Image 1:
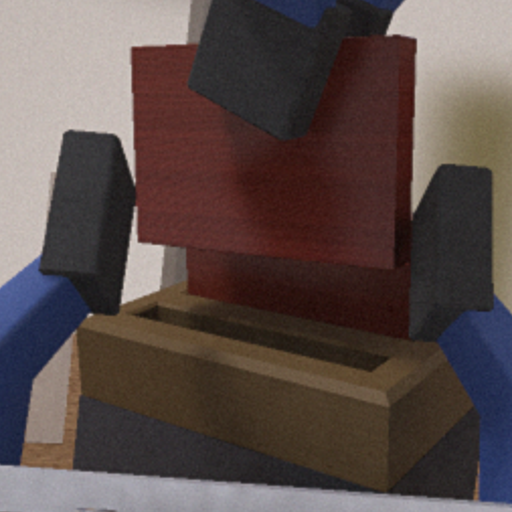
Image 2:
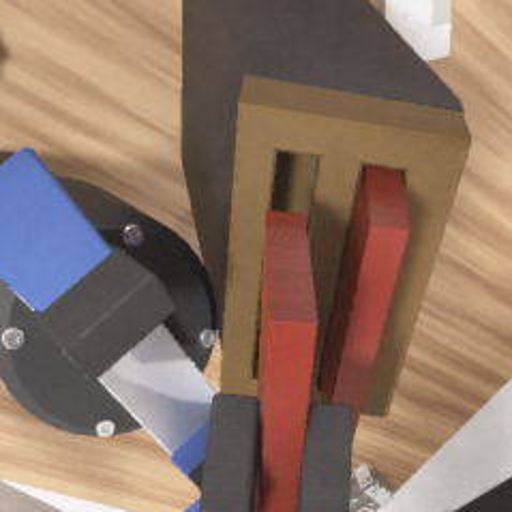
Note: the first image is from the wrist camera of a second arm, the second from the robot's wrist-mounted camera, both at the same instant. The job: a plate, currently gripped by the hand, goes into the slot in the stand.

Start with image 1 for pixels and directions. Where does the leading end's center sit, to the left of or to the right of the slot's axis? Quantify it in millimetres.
Right, 3 mm
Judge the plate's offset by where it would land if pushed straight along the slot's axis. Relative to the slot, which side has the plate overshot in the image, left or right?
Right
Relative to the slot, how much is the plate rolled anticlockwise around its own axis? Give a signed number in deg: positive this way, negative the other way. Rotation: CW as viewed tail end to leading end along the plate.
+3
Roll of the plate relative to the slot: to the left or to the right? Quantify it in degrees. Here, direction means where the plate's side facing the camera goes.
Right, 3 degrees
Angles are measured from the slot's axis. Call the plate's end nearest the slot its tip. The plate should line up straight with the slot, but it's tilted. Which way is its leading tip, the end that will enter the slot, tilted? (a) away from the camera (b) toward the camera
b
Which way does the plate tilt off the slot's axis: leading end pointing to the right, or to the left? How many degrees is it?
Left, 1 degree
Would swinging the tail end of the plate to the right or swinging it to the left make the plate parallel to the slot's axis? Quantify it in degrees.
Left, 1 degree
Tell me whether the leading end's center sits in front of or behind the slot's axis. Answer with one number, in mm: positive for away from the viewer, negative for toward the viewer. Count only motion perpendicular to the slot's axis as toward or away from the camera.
-2
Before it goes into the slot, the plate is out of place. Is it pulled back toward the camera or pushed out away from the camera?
Pulled back
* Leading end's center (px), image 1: [264, 252]
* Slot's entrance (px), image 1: [251, 332]
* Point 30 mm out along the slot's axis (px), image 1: [247, 173]
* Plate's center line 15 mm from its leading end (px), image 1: [263, 169]
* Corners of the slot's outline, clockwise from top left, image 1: [129, 313], [157, 302], [392, 354], [369, 370]
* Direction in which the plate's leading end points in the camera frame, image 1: [0.00, 0.98, 0.20]
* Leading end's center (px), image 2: [276, 339]
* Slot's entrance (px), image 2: [281, 284]
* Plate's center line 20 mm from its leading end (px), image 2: [279, 399]
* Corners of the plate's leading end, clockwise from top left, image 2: [265, 210], [304, 212], [284, 437], [255, 436]
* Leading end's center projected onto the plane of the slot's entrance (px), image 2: [280, 297]
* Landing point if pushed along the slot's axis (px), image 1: [265, 335]
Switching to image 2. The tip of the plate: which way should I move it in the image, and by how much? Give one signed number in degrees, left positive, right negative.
-4°
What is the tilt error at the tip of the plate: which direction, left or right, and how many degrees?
Left, 4°
